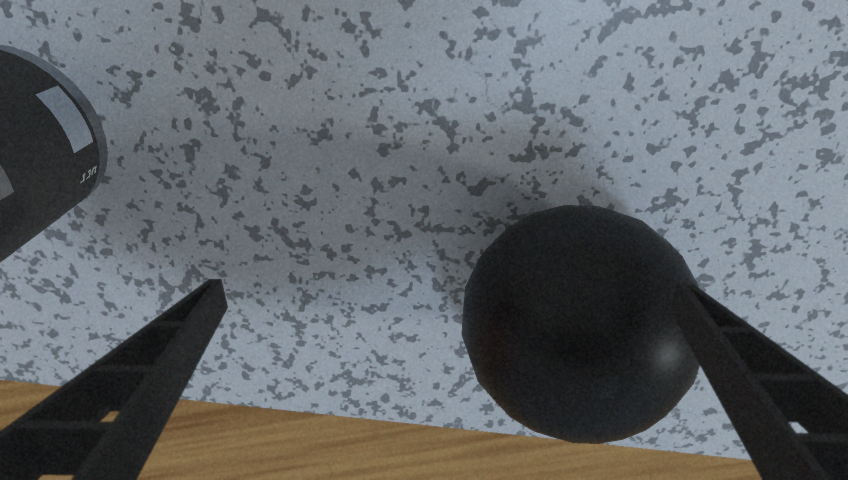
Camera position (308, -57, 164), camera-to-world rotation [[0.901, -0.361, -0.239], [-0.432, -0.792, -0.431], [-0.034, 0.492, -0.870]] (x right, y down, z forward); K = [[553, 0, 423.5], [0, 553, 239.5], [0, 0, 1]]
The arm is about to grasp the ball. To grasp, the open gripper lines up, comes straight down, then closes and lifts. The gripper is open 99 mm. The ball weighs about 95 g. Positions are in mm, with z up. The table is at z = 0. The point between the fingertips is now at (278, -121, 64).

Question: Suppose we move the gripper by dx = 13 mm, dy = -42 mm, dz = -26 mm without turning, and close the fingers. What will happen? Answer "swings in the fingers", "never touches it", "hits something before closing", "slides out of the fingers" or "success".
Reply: success
